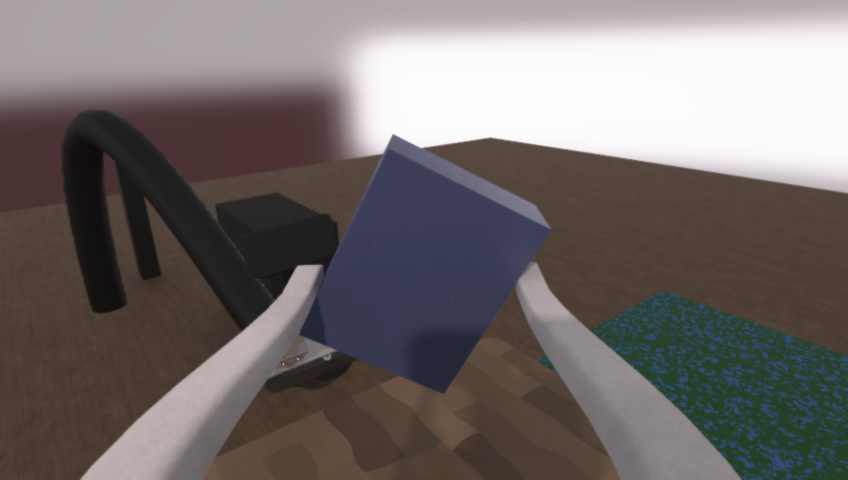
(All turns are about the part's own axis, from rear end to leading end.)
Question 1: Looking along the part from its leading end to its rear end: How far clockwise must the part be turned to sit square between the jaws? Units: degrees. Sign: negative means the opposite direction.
28
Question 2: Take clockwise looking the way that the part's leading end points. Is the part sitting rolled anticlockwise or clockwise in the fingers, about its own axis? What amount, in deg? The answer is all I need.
28° clockwise
